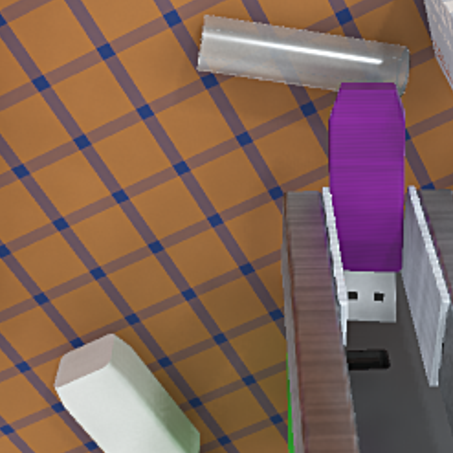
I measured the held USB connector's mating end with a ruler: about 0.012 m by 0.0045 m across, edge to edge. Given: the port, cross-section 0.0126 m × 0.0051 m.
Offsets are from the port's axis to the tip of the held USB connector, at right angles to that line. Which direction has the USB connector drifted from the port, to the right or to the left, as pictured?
It has drifted to the right.

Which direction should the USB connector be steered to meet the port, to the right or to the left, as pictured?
It should be steered to the left.

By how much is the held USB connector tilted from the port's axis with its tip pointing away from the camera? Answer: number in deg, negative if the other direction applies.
-11

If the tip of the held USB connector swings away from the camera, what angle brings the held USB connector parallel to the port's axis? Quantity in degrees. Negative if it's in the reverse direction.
11

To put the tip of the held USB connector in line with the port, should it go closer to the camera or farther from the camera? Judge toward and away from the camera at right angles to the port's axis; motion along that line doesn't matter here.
Closer

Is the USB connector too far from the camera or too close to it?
Too far from the camera, by 3 mm.

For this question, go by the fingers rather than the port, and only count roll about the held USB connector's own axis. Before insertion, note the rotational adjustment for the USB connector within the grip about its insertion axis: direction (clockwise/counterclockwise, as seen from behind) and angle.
Counterclockwise, 11°

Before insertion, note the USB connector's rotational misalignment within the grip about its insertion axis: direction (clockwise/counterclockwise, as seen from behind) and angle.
Clockwise, 11°

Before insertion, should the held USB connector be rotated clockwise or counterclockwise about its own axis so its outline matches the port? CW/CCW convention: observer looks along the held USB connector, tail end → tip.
Counterclockwise

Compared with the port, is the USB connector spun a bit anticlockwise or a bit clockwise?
clockwise

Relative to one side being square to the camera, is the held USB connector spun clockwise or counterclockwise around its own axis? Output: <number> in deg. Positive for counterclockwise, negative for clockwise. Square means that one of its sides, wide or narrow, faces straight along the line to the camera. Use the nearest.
-3
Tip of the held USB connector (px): (366, 316)
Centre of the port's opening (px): (356, 360)
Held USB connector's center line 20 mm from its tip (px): (366, 226)
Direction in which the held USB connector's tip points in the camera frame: [0.02, 0.96, 0.29]

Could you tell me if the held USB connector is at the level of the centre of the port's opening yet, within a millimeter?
No
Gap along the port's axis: 0.9 cm
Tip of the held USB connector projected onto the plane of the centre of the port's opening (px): (364, 351)
